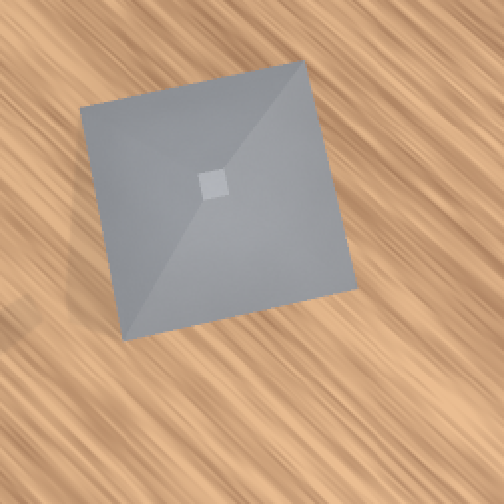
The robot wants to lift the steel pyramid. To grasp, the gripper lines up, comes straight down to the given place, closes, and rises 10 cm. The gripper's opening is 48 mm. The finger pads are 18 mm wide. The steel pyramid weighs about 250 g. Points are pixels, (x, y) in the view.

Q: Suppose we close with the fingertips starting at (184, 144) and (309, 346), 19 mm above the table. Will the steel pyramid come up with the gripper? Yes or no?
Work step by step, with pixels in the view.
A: Way in: a finger hits the steel pyramid at (161, 154).
Answer: No
